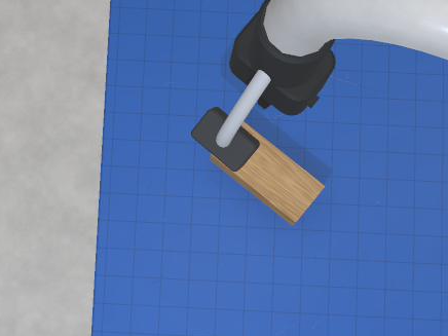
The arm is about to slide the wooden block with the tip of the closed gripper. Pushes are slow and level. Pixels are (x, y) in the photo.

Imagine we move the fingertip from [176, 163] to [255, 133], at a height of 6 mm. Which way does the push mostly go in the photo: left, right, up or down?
right

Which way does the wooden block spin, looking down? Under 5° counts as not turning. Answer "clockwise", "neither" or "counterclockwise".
clockwise
